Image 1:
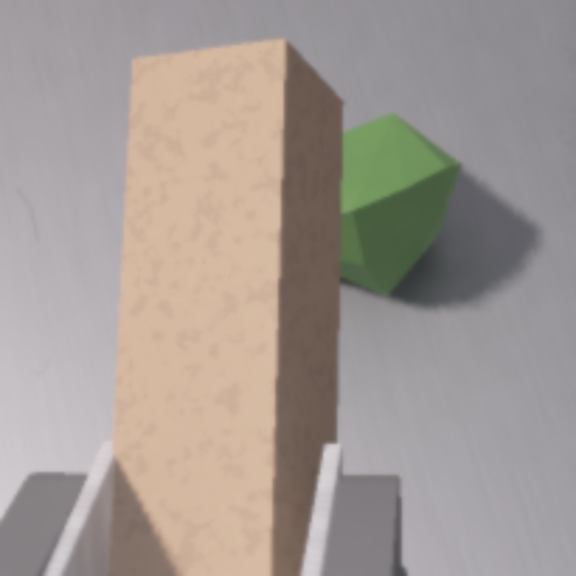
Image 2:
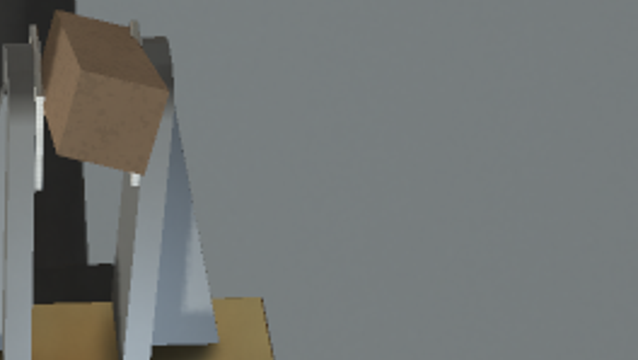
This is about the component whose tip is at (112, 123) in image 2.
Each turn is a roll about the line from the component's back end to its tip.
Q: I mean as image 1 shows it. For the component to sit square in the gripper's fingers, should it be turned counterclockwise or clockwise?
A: Clockwise
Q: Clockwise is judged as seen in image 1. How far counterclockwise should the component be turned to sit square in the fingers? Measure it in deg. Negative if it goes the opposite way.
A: -17
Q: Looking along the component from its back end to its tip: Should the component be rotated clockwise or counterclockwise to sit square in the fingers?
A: Clockwise
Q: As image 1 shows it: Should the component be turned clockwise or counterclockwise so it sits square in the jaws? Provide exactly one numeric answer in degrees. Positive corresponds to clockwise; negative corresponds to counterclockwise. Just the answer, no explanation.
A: 17
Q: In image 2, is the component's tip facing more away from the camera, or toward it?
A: Toward
